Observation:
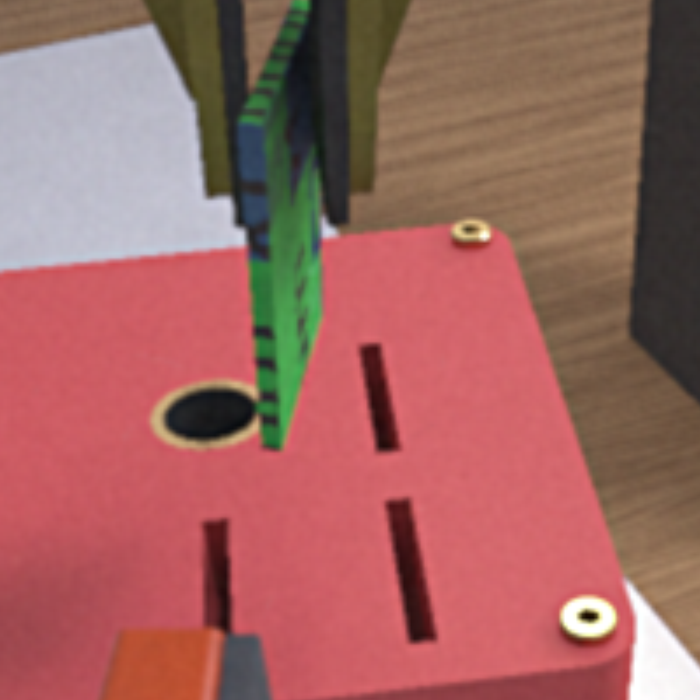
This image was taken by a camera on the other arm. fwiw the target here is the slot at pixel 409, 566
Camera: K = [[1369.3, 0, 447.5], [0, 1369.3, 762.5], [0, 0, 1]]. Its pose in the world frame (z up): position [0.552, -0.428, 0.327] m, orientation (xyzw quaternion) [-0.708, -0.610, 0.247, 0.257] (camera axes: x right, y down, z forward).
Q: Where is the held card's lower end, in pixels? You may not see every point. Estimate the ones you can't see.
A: (294, 378)
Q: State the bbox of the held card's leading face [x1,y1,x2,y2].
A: [260, 311, 324, 453]
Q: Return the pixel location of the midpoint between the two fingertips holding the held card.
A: (286, 180)
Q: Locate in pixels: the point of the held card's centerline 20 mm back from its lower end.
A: (285, 192)
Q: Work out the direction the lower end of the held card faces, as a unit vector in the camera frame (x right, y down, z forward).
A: [-0.05, 0.63, 0.78]
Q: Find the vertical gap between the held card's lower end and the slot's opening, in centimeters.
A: 2.18
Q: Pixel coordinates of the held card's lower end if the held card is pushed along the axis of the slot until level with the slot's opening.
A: (317, 545)
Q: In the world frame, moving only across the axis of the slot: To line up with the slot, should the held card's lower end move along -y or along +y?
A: +y
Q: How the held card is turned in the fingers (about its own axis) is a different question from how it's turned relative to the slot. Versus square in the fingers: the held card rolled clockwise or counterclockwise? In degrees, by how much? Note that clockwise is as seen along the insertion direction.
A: 14° clockwise
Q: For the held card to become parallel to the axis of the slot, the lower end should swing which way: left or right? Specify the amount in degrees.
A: 5° right
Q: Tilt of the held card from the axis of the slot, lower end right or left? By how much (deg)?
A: 5° left
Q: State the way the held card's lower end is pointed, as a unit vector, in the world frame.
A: [-0.06, -0.08, -1.00]
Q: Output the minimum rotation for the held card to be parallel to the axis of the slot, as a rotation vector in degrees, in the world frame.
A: [4, -3, 0]
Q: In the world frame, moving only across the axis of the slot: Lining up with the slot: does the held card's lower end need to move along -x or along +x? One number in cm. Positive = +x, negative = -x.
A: 0.56
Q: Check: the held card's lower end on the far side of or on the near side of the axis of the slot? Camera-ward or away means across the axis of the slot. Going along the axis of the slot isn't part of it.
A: Far side
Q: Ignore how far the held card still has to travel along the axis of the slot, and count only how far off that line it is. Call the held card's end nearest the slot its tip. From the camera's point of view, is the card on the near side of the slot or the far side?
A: The far side.
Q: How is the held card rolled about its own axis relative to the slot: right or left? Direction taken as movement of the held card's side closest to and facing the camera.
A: Left
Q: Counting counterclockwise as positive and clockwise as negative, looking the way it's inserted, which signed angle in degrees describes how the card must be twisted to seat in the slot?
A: 14°
